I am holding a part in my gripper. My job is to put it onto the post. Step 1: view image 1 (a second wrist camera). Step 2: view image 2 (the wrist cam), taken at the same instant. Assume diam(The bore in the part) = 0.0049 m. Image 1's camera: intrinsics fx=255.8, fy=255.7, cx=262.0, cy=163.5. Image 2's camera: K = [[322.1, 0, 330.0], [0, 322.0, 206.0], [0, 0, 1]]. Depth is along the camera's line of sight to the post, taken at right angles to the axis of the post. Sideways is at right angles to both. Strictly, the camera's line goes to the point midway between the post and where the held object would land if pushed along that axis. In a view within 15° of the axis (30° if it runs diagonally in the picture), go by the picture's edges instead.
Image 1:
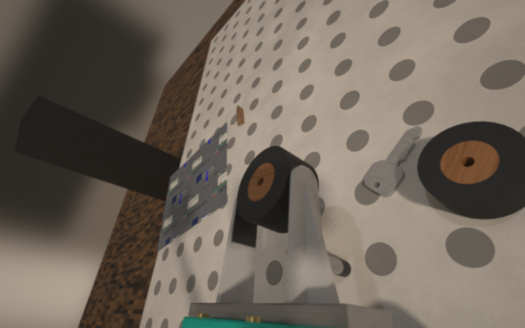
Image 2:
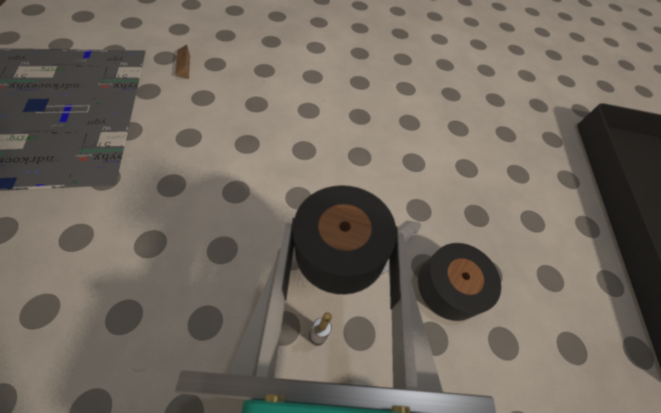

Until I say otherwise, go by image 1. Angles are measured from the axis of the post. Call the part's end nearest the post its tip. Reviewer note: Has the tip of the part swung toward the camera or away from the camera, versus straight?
The tip has swung 5° toward the camera.
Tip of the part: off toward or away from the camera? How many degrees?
Toward, 5°
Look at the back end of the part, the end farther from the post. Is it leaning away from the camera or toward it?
Away
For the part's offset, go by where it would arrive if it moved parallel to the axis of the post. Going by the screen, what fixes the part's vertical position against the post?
Bring it lower
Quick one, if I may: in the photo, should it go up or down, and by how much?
Down, 27.2 mm
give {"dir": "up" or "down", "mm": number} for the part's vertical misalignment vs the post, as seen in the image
{"dir": "up", "mm": 27.2}
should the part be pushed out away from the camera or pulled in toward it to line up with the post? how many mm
pulled in toward the camera, 9.6 mm
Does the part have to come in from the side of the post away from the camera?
Yes
